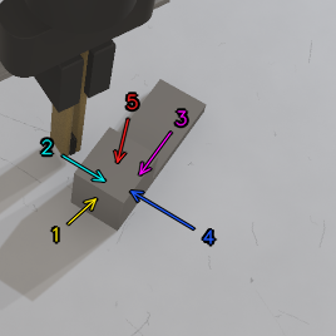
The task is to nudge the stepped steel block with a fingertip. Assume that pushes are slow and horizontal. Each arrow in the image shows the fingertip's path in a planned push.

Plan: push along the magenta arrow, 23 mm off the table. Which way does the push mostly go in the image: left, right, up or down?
down

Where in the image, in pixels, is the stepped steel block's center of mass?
[126, 165]

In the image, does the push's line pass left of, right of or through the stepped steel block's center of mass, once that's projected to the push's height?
Right of it

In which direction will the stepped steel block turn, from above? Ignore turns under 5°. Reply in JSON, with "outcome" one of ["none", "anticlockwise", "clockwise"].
{"outcome": "clockwise"}
